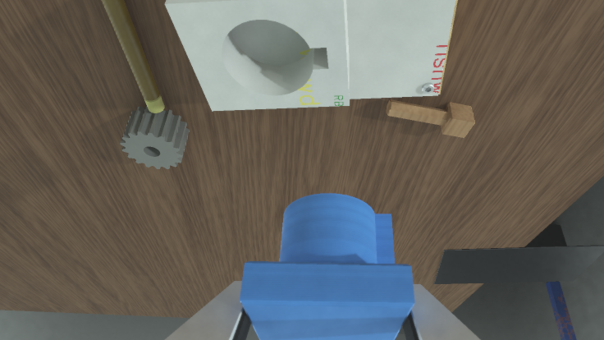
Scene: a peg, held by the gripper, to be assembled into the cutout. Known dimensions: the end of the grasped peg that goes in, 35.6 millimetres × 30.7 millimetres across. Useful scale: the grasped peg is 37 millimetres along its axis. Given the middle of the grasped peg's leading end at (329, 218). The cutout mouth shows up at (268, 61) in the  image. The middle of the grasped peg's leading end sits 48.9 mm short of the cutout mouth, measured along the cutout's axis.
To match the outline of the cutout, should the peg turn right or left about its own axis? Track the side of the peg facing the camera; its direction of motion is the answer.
left
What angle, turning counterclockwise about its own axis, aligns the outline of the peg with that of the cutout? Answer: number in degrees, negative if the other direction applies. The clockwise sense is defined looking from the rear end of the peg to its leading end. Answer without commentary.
5
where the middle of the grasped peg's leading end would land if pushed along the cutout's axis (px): (332, 112)
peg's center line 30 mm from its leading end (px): (327, 306)
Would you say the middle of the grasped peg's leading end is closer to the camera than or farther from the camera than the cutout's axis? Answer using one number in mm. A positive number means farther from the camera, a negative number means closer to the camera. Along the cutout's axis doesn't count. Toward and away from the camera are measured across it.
21.4
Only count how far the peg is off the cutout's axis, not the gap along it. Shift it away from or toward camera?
Toward
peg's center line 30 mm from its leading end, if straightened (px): (327, 306)
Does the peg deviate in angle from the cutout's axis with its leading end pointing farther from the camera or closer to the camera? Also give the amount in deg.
0 deg
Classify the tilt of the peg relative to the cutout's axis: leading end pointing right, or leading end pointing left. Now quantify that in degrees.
0 deg
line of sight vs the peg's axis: 59 deg
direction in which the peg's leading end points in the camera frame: [0.00, -0.85, 0.53]
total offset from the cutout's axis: 32.8 mm
